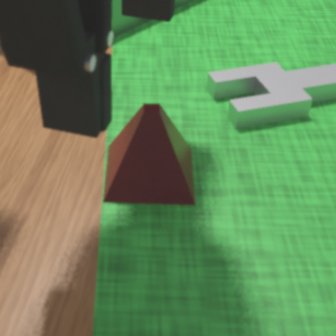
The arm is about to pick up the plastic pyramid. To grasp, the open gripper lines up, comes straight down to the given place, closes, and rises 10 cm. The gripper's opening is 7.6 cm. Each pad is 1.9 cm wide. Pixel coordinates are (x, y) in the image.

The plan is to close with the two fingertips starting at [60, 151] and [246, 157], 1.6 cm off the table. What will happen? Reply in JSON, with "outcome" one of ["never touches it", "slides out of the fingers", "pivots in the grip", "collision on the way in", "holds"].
{"outcome": "holds"}
